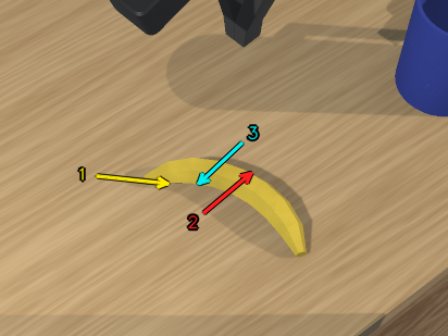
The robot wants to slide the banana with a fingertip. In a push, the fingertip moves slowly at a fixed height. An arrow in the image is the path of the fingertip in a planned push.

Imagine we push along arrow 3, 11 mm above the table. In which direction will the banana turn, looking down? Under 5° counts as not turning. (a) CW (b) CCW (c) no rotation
b
